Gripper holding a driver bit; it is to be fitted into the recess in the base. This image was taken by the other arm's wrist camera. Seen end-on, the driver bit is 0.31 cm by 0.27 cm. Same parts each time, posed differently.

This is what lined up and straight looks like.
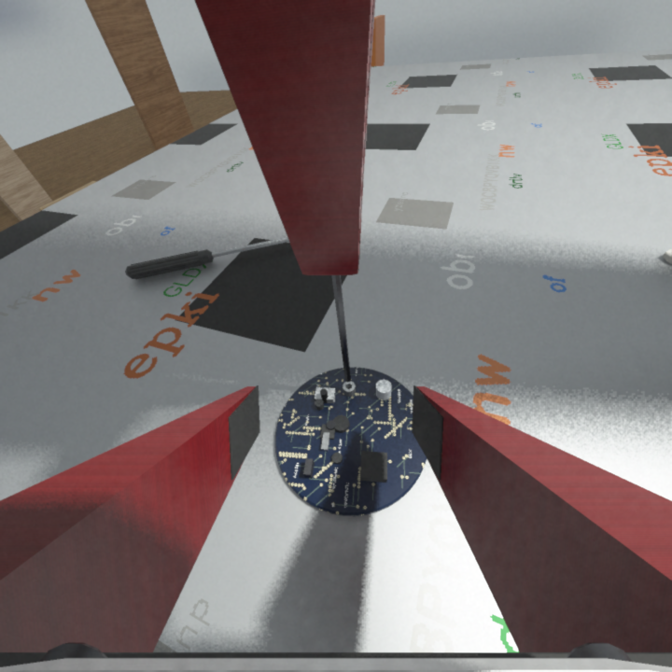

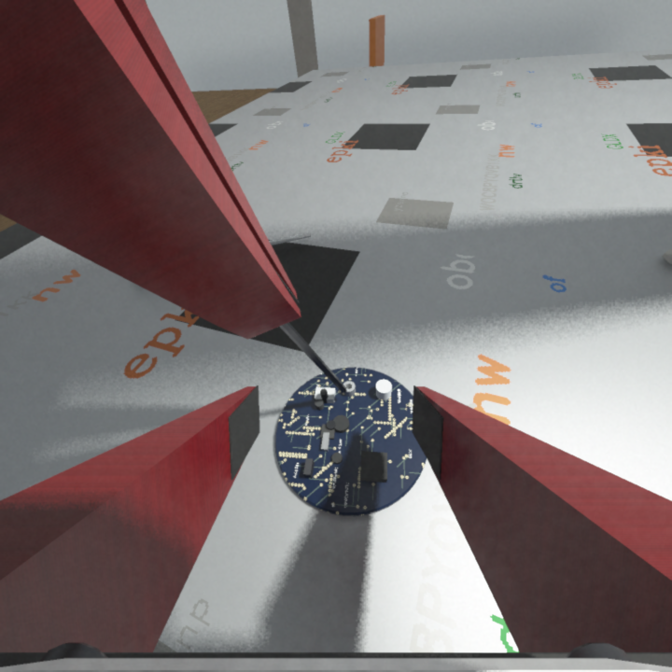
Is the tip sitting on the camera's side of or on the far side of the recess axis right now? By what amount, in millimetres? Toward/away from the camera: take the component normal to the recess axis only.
camera's side, 4.7 mm
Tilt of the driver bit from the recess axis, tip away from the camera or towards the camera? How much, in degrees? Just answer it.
away, 10°
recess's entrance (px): [348, 386]
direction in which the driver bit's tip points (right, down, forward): [0.33, 0.48, 0.81]
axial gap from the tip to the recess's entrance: 4.6 mm

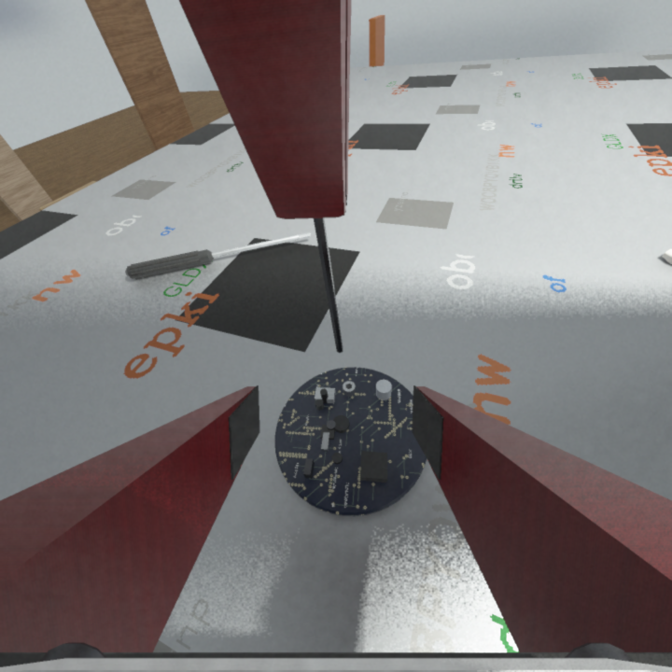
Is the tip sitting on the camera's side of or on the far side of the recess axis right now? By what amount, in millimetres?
far side, 1.0 mm
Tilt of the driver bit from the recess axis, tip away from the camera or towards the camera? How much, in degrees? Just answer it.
away, 4°
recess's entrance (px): [348, 386]
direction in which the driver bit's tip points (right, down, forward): [0.10, 0.60, 0.79]
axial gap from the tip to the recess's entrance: 27.6 mm

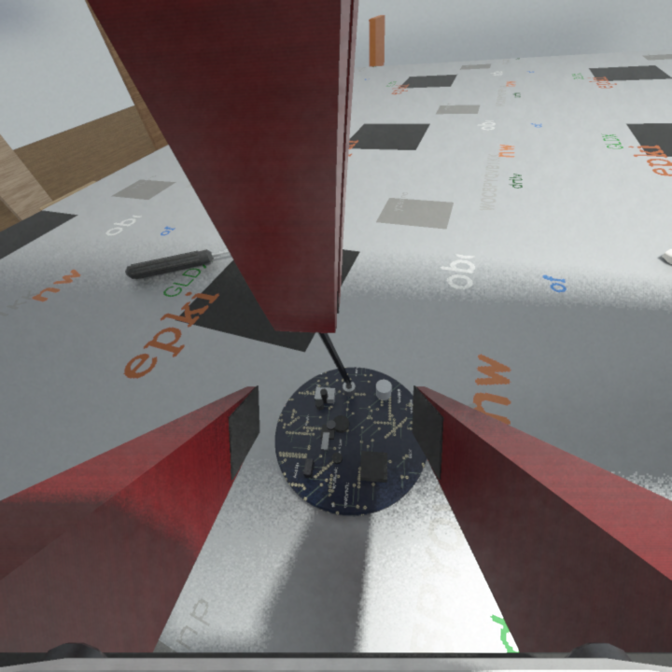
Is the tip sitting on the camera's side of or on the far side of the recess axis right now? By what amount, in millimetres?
camera's side, 0.1 mm
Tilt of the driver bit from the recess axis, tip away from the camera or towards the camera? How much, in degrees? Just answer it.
away, 14°
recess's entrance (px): [348, 386]
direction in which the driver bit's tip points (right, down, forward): [0.20, 0.45, 0.87]
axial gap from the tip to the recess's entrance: 2.9 mm

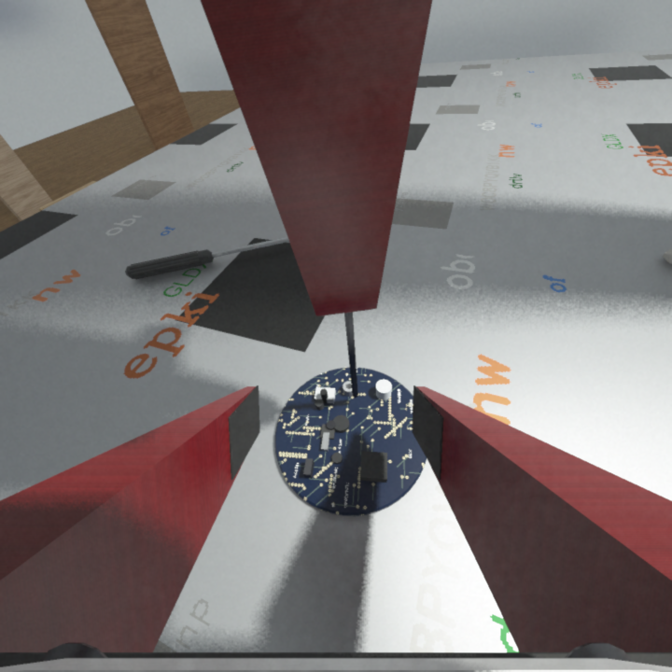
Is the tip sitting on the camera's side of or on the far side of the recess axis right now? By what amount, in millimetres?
camera's side, 7.0 mm
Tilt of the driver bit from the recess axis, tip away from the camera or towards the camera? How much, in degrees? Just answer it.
away, 6°
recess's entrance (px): [348, 386]
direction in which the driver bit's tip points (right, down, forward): [0.08, 0.59, 0.80]
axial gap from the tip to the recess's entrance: 2.8 mm

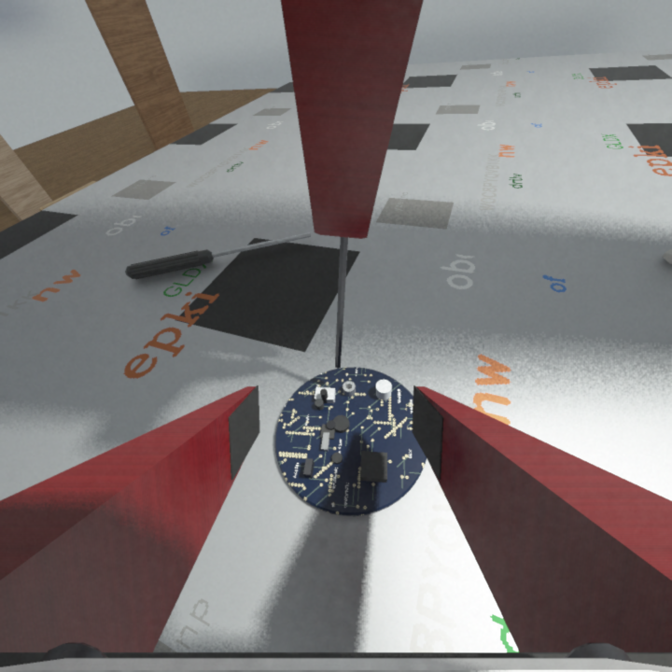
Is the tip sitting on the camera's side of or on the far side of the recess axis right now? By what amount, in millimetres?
far side, 4.5 mm
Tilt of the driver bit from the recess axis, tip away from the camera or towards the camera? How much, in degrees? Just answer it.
towards, 8°
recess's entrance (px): [348, 386]
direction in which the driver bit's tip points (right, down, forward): [-0.03, 0.77, 0.64]
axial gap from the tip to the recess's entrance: 11.5 mm
